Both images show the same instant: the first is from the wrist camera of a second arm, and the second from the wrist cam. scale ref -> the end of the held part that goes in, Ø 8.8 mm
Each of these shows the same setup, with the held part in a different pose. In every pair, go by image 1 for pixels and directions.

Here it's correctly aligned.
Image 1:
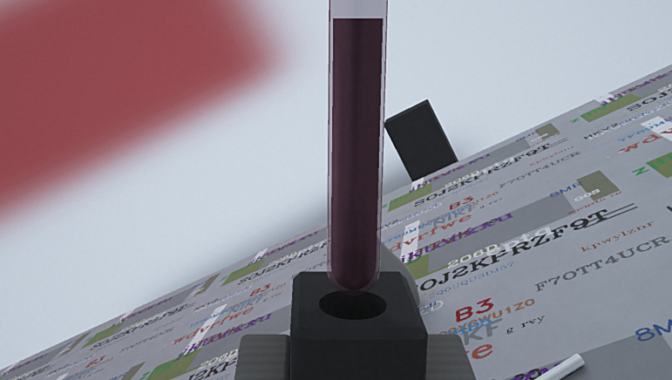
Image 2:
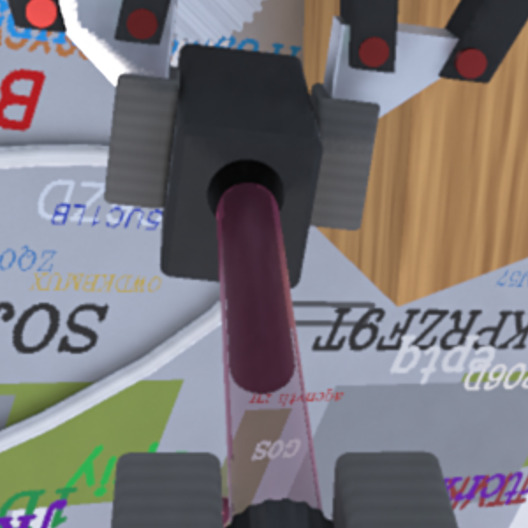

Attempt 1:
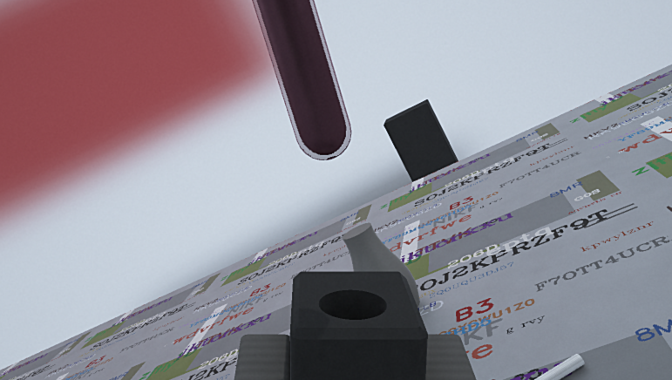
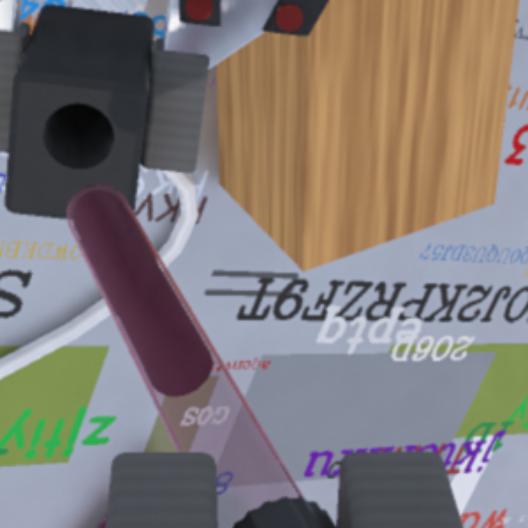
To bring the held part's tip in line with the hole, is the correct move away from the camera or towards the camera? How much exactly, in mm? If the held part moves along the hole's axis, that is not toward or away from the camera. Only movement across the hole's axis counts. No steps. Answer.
0.7 mm away
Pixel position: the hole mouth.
x=352, y=304
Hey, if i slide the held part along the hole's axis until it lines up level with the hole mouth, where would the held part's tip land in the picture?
x=330, y=305

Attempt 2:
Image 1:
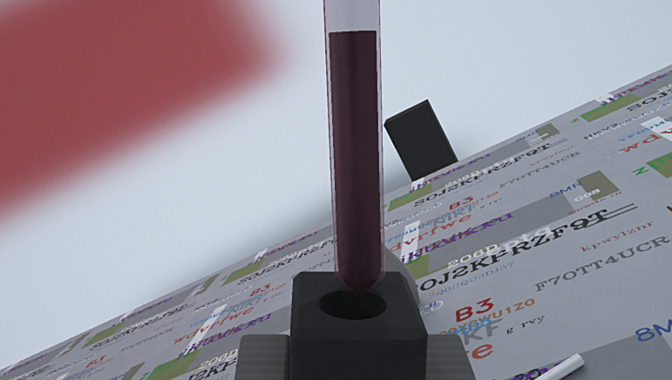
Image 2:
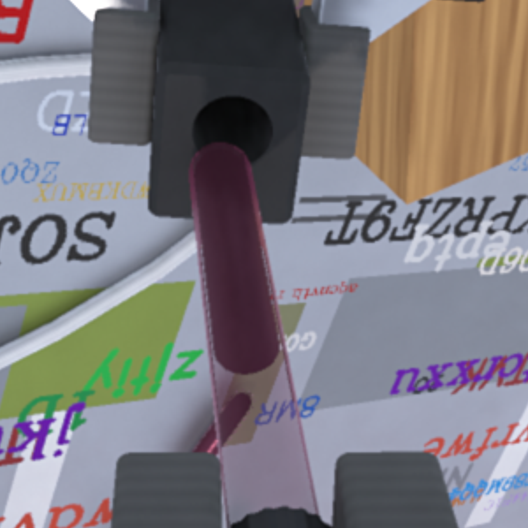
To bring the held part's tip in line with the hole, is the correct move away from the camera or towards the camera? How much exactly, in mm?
4.5 mm towards
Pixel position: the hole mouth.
x=352, y=304
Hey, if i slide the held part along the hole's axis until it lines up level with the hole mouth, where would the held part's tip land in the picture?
x=360, y=293

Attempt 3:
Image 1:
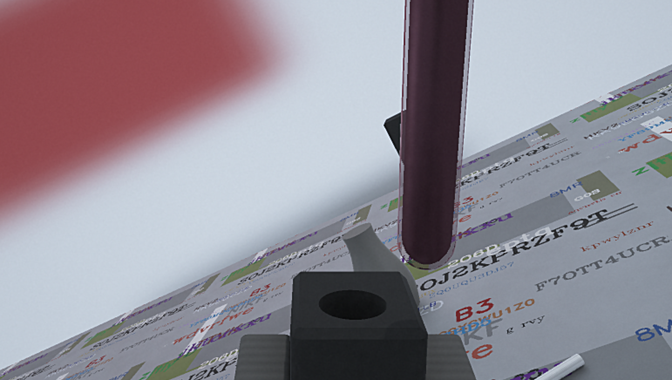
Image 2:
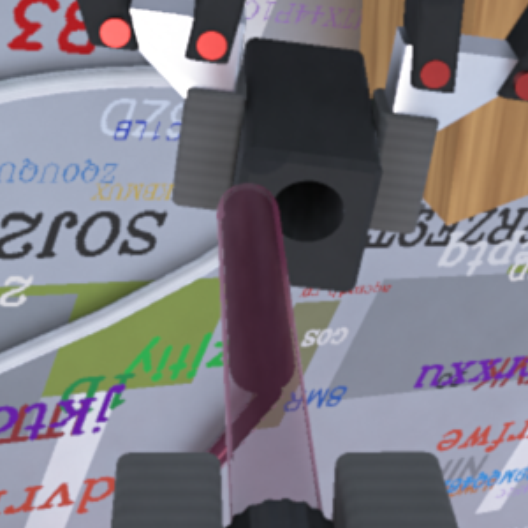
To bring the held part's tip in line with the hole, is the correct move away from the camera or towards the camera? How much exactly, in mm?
5.3 mm away
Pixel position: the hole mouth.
x=352, y=304
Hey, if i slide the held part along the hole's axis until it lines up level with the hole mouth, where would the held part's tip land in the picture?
x=422, y=323

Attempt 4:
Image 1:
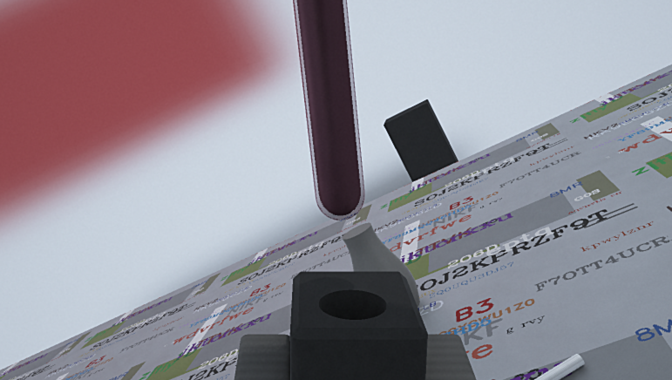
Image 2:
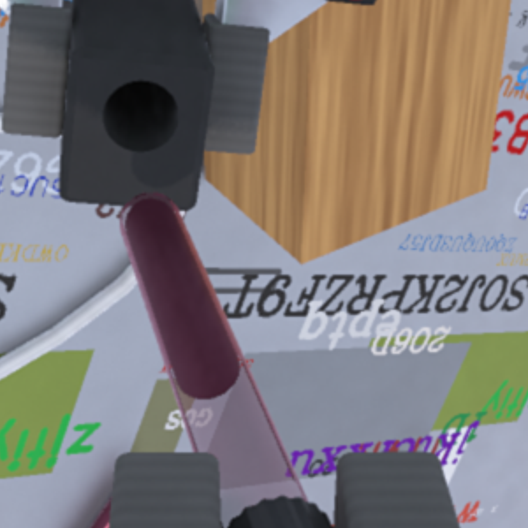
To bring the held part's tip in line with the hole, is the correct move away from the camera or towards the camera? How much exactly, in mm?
9.9 mm towards
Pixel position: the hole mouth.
x=352, y=304
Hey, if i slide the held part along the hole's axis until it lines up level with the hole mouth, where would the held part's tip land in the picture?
x=341, y=280

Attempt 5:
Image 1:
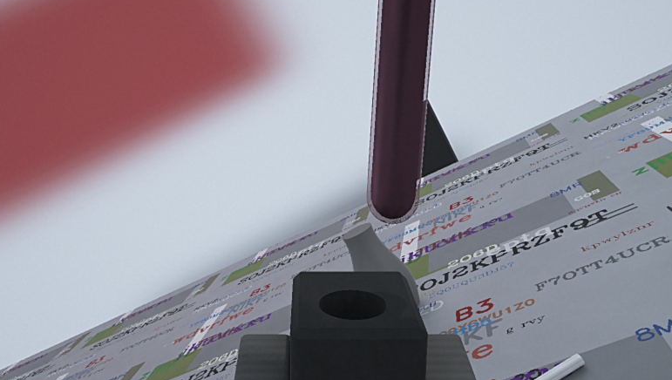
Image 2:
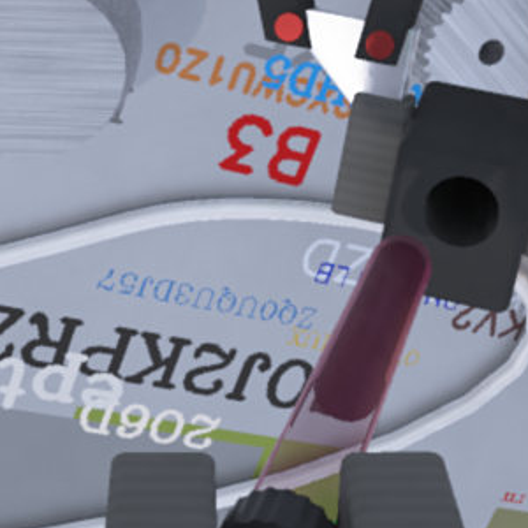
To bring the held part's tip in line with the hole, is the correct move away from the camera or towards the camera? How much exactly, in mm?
4.5 mm towards
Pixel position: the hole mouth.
x=352, y=304
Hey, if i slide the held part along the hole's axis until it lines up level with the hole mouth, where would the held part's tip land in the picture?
x=388, y=294
